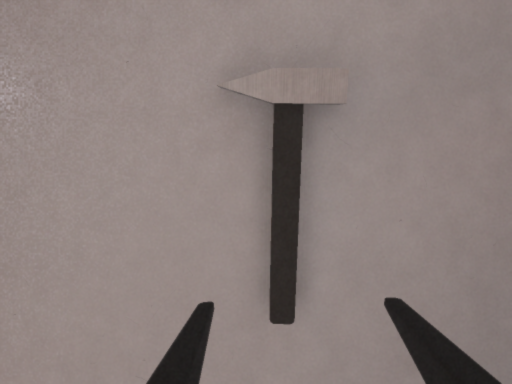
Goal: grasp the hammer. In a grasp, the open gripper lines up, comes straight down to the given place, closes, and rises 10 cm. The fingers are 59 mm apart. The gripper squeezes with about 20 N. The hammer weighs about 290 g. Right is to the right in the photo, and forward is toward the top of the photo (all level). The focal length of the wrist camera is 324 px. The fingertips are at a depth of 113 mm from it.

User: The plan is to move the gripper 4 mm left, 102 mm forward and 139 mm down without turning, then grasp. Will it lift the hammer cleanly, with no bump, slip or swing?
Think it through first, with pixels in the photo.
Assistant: Open fingertips: (233, 61) and (318, 57)
Their height above the table: 5 mm
Way in: clear.
Between the pads: nothing. They close 5 mm to the side of it.
Answer: No.

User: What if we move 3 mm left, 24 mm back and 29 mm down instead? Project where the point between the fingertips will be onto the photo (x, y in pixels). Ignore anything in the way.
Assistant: (284, 315)

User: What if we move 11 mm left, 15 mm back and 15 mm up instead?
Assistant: (267, 373)
